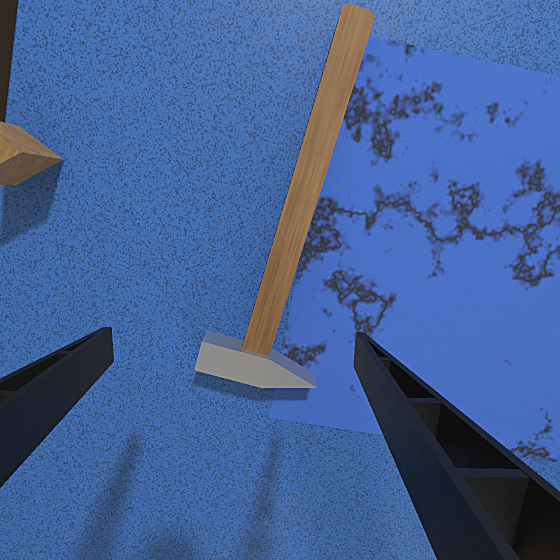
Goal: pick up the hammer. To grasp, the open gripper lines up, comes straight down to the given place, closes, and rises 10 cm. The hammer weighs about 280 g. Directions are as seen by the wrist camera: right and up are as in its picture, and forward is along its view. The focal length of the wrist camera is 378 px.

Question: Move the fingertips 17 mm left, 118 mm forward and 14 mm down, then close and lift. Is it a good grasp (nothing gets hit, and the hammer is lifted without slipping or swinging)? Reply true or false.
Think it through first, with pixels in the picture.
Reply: Open fingertips: [163, 336] and [297, 338]
Their height above the table: 7 mm
Way in: clear.
The fingers overlap it by 15 mm from their tips.
Width at the pads: 51 mm
Once gripped, the pads press on it about 15° from head-on.
Weight: about 280 g
Center of mass: [255, 339], 12 mm horizontally from the middle of where it's gripped
The pads can hold that.
Answer: true
